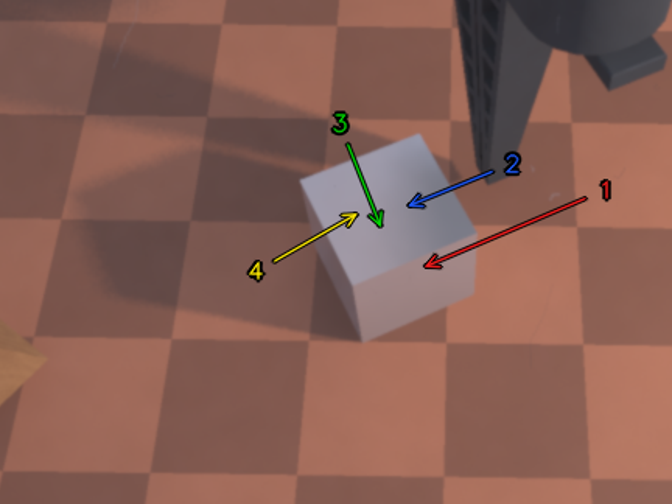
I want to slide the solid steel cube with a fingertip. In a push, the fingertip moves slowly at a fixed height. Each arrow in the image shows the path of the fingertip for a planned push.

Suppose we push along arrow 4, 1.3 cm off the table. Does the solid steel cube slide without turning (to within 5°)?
No.
